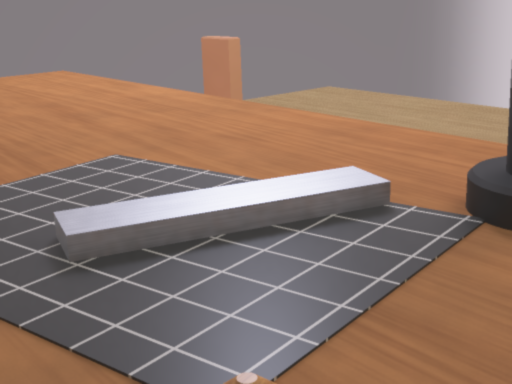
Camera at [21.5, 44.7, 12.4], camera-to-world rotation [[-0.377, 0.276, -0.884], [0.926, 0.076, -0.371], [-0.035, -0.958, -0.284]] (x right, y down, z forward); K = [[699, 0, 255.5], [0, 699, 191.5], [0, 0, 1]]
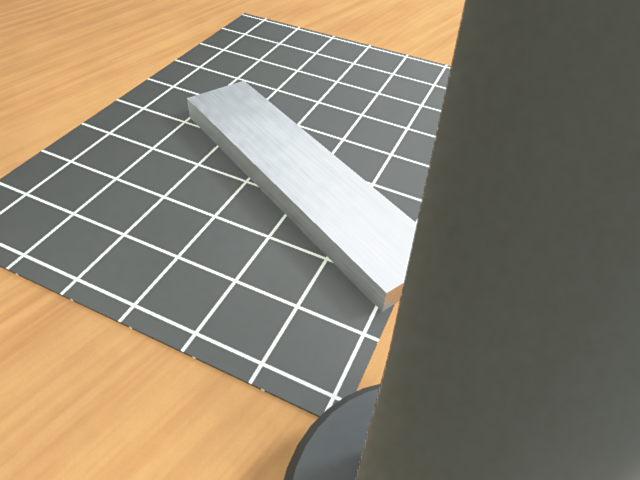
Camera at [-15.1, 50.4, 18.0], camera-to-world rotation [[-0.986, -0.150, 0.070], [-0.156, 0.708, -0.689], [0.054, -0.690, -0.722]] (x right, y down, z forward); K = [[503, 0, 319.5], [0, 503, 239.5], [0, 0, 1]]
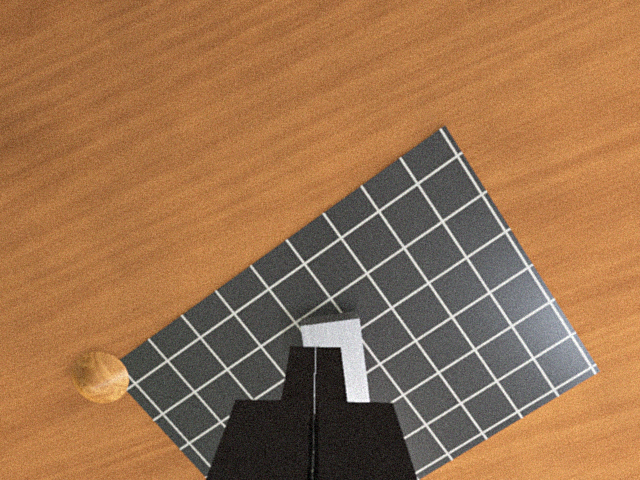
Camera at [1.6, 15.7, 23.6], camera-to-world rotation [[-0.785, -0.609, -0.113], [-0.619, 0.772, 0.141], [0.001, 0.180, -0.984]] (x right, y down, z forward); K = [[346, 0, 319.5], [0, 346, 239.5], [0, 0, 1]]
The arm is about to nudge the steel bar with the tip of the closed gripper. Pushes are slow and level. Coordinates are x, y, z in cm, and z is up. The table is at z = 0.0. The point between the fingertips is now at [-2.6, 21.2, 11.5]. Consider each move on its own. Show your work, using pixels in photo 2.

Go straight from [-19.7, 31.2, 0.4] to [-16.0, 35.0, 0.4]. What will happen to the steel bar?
Center of mass: [299, 174]
Path: [449, 224] to [371, 269]
Looking along the push, its line passes 7.2 cm left of the center of mass.
Pushing on the left turns it clockwise.
Answer: It slides, and turns clockwise by about 20° (seen from above).

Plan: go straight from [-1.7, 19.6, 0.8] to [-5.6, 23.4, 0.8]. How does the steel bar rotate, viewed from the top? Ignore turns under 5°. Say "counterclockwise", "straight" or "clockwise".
Center of mass: [299, 174]
Path: [184, 66] to [223, 102]
The line of the push goes through the center of mass.
That leaves almost no lever to turn it.
Answer: straight

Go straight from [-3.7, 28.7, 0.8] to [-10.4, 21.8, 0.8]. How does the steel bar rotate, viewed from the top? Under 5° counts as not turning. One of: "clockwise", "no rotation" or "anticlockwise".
Center of mass: [299, 174]
Path: [163, 147] to [302, 99]
Looking along the push, its line passes 6.1 cm left of the center of mass.
Pushing on the left turns it clockwise.
Answer: clockwise

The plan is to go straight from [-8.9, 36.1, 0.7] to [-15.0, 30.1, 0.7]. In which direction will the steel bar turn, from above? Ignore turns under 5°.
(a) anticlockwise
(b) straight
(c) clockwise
Center of mass: [299, 174]
Path: [212, 259] to [361, 193]
Looking along the push, its line passes 3.0 cm right of the center of mass.
Pushing on the right turns it counterclockwise.
Answer: a

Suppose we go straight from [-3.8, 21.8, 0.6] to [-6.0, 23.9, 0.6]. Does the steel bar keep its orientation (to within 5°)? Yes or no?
Center of mass: [299, 174]
Path: [203, 88] to [227, 110]
The line of the push goes through the center of mass.
That leaves almost no lever to turn it.
Answer: Yes
